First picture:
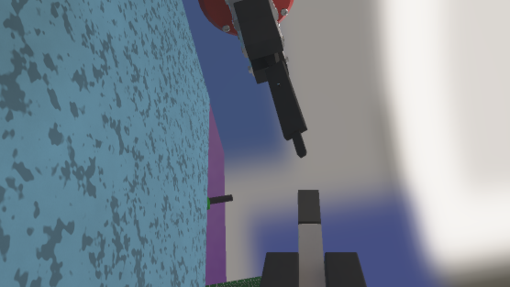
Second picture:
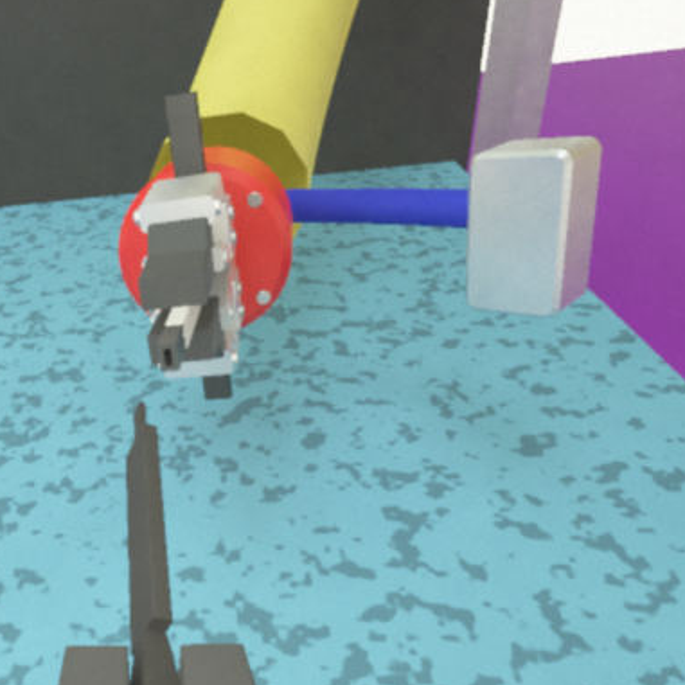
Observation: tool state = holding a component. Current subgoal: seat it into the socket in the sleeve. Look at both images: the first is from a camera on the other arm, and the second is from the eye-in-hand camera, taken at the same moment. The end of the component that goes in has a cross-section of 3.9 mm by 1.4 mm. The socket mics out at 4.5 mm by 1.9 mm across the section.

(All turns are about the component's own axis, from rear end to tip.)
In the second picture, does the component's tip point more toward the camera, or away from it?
Away
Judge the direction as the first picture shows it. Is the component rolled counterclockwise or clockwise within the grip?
Counterclockwise
